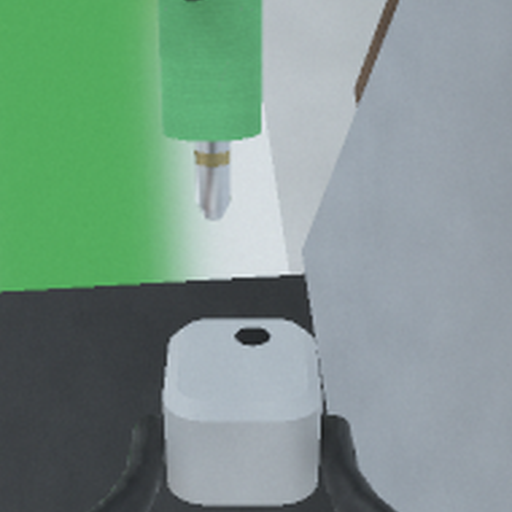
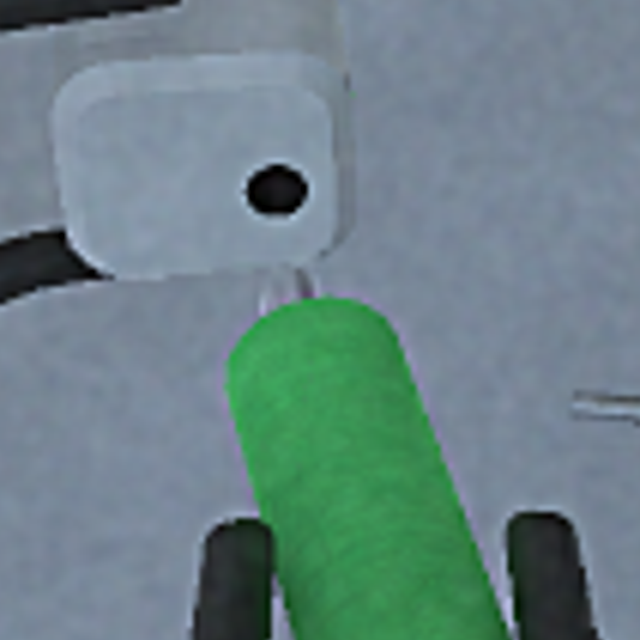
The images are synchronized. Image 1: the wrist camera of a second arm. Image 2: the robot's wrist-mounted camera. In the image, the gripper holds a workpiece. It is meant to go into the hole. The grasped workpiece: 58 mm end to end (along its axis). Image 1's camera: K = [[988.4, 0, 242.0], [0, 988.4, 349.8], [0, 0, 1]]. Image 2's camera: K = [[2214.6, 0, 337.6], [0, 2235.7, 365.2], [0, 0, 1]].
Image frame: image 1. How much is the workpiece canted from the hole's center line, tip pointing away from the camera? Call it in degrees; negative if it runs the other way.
-8
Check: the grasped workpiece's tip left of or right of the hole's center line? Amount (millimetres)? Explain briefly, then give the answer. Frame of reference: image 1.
Tip at (213, 218), hole at (252, 336)
Gap along the axis ≈ 22.4 mm
Pushed straight in, it lands at (215, 336)
Its miss has a component of 36.9 px left
Scale that way ≈ 5.77 px/mm
Offset = 36.9 / 5.77 = 6.4 mm
=> Left, 6.4 mm
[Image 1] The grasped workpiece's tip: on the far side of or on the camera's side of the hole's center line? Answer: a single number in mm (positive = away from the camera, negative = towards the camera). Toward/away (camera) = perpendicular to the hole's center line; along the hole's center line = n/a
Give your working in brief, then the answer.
Image 1: tip at (213, 218), hole at (252, 336)
Image 2: tip at (283, 275), hole at (276, 191)
Let g be the gap along the axis, d the offset away from image 1's camera, and s the offset to the right in image 1
s ≈ -6.4 mm
In image 1 it looks 19.0 mm out along the axis: 0.85 g + 0.52 d + 0.01 s = 19.0
In image 2 it looks 0.0 mm across the axis (right is positive): 1.0 d = 0.0
Solving: g = 22.4 mm, d = 0.0 mm
=> 0.0
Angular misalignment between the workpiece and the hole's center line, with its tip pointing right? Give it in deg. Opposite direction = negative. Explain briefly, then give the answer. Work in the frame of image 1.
Tip at (213, 218)
30 mm back along its center line: (210, 22)
If it were straight, that would be at (210, 28)
The difference has a component of 1.0 px left
At about 6.81 px/mm, that's 1.0 / 6.81 = 0.1 mm
Its tail end leans asin(0.1 / 30) = 0° that way
=> 0
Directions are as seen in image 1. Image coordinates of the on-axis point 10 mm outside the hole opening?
(253, 285)
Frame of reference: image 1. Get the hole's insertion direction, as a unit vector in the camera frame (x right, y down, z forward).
[0.00, 0.85, 0.53]
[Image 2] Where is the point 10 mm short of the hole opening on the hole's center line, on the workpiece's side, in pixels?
(281, 251)
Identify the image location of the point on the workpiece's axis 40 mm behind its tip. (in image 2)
(382, 581)
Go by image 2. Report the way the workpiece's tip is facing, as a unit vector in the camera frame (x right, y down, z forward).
[-0.21, -0.61, 0.77]
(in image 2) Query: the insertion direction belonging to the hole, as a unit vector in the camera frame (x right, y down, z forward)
[-0.07, -0.63, 0.77]
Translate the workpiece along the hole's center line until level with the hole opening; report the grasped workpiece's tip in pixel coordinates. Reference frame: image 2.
(272, 137)
